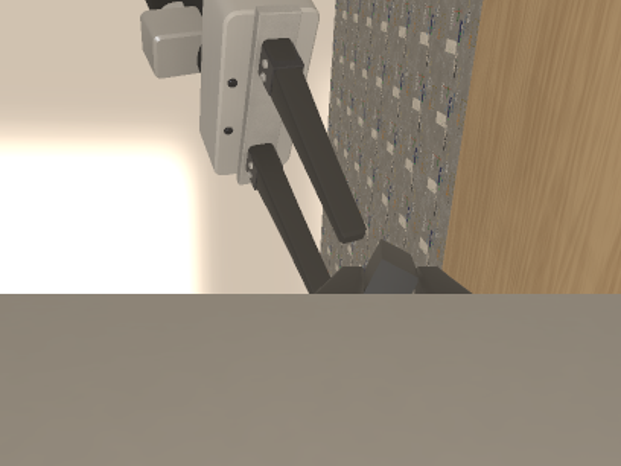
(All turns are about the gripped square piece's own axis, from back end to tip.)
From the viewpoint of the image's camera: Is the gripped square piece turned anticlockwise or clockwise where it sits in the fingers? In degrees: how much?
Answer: 28 degrees clockwise

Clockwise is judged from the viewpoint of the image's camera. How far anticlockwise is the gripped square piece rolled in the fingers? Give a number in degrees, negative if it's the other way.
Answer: -28

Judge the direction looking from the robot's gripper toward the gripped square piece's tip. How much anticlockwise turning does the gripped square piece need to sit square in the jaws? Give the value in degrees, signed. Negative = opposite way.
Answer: +28

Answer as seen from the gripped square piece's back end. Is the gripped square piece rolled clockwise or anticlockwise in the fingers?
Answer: Clockwise

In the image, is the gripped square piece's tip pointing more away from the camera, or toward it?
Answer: Away
